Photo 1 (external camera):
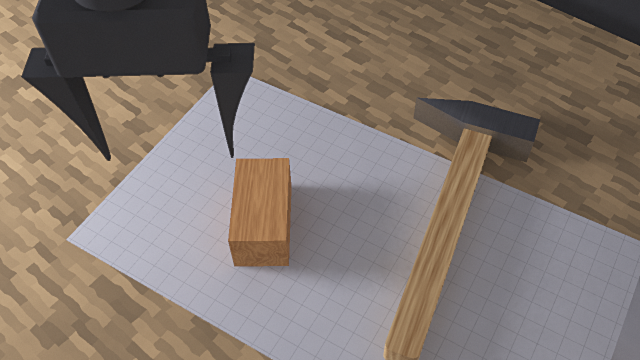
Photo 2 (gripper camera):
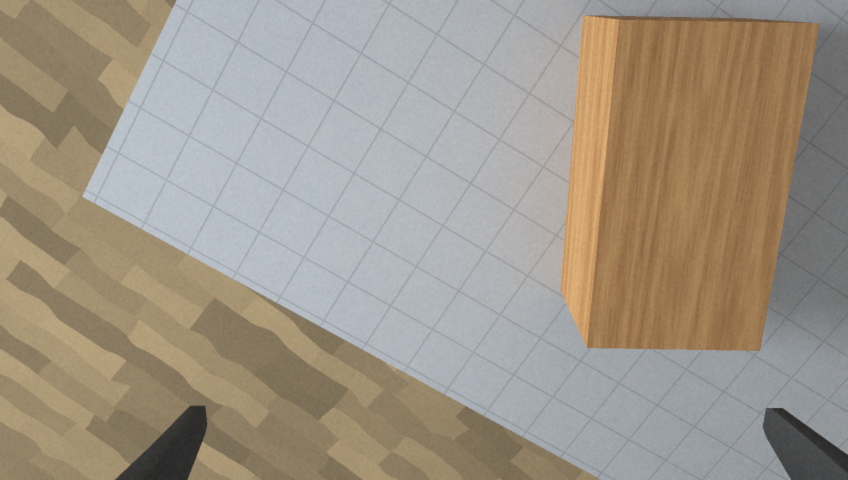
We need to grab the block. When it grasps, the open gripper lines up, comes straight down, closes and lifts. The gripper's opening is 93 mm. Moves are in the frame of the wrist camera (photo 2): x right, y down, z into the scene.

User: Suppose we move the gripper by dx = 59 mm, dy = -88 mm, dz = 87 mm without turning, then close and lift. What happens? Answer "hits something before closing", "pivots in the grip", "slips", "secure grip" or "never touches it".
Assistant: secure grip

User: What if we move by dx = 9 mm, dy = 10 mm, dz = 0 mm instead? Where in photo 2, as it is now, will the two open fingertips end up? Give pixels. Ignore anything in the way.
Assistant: (259, 475) and (816, 478)

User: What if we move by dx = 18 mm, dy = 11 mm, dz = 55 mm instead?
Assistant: (347, 403) and (730, 405)

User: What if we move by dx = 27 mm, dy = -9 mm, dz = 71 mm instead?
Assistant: (388, 314) and (740, 316)

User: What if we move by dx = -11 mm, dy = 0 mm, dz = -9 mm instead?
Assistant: (117, 429) and (722, 432)

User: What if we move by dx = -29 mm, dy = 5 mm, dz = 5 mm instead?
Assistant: (50, 434) and (584, 436)

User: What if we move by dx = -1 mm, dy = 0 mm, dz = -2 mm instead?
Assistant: (196, 417) and (761, 419)

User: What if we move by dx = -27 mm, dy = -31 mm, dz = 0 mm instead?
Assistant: (42, 226) and (600, 228)
